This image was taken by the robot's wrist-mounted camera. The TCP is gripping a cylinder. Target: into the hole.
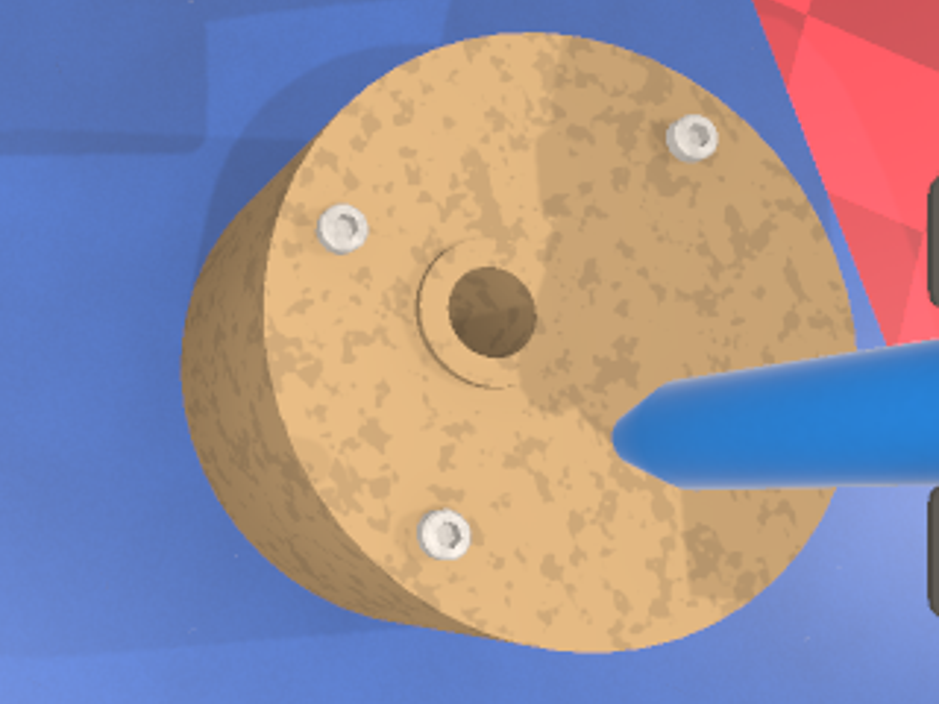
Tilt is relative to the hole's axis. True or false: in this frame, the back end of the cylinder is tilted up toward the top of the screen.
False
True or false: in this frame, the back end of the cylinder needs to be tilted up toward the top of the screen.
True
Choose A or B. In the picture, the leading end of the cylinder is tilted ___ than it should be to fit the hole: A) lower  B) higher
B
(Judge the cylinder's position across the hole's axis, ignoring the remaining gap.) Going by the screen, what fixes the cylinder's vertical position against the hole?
Bring it higher
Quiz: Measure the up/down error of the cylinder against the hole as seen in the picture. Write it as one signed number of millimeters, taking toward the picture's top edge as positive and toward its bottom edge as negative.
-17 mm
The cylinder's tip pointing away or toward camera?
toward
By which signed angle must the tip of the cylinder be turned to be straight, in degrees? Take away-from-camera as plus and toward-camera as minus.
+3°
